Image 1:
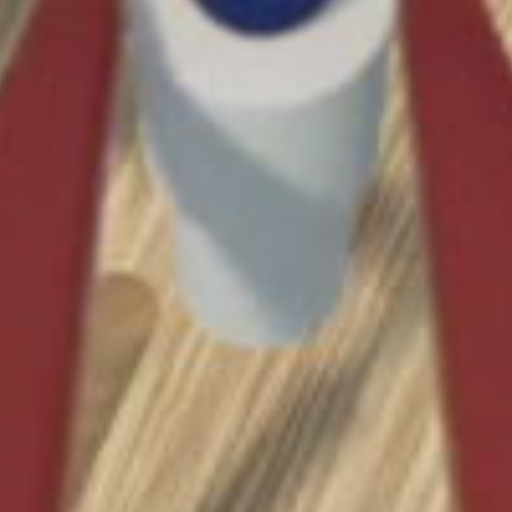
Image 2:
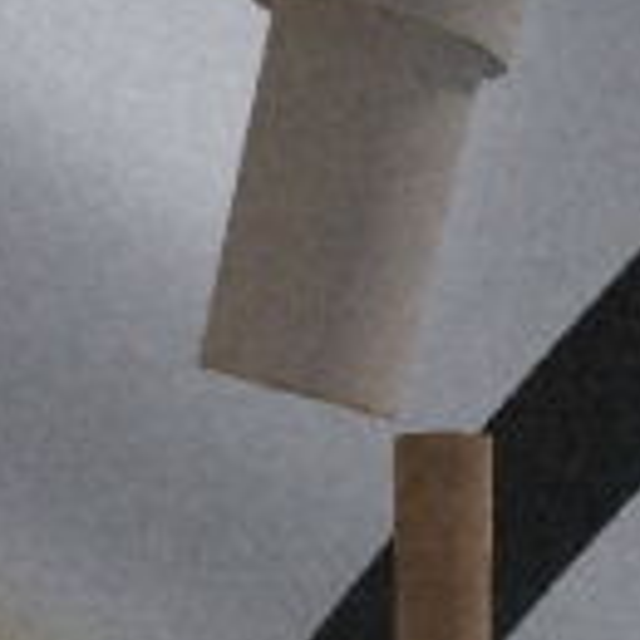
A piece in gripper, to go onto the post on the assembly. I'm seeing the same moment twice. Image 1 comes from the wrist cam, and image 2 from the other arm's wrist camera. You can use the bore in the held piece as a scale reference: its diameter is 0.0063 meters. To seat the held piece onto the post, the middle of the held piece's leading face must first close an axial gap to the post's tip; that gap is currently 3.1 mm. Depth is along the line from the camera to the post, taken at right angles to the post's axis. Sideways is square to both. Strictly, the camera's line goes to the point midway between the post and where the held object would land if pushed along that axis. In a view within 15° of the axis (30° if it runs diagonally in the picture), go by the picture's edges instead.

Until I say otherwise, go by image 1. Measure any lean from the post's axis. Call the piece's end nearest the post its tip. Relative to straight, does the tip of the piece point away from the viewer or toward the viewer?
away
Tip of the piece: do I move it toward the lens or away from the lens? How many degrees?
Toward the lens, 11°
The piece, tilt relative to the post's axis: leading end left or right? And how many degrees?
12° right
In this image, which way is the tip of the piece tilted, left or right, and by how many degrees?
Right, 12 degrees
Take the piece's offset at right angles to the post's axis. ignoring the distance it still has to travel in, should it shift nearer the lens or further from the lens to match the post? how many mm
nearer the lens, 5.9 mm
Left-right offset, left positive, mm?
-8.2 mm
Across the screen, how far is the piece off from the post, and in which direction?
8.2 mm to the right
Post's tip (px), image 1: (122, 306)
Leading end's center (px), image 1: (260, 270)
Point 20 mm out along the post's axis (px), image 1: (183, 159)
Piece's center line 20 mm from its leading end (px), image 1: (260, 140)
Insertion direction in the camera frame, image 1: [-0.25, 0.61, 0.75]
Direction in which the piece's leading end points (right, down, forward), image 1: [0.00, 0.55, 0.84]
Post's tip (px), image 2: (443, 437)
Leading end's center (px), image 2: (298, 394)
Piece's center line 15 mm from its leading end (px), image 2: (355, 140)
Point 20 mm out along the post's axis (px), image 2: (443, 80)
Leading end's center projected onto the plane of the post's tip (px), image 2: (298, 445)
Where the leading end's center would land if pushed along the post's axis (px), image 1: (249, 290)
